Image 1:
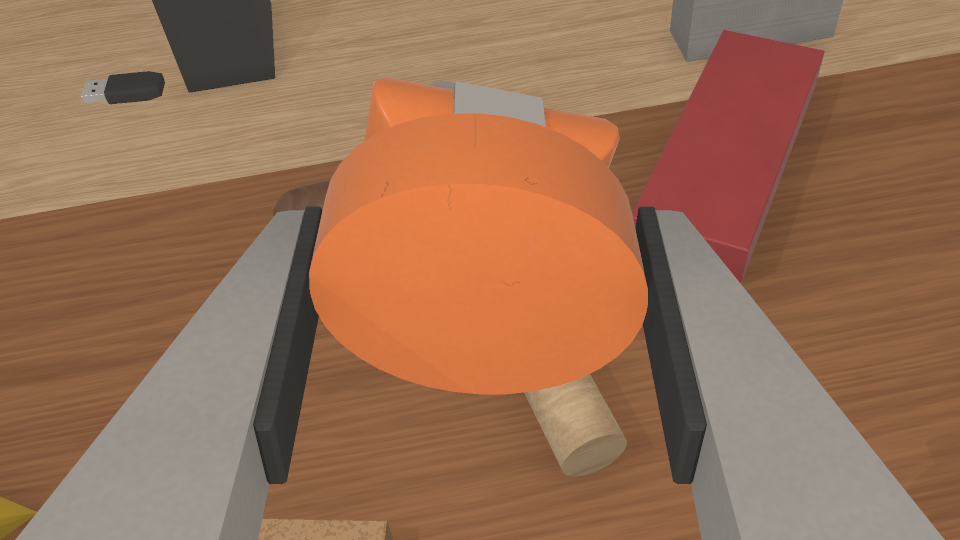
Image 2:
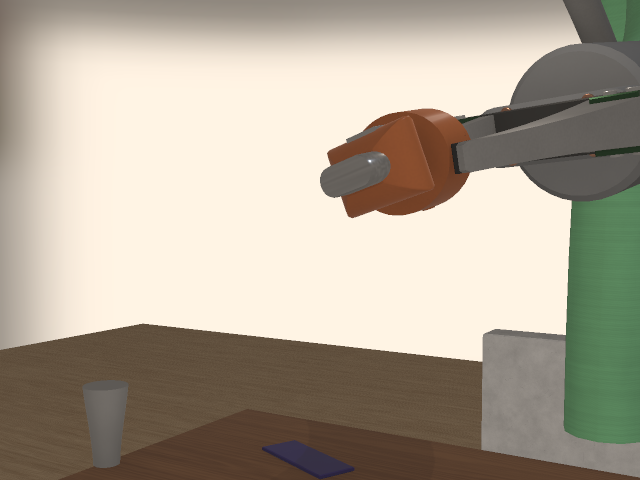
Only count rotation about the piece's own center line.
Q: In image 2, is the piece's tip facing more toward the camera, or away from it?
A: Toward
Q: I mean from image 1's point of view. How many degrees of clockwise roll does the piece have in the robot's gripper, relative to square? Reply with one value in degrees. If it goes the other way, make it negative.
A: 12.2
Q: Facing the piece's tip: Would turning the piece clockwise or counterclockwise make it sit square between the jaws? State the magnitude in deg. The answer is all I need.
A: 12.2° clockwise
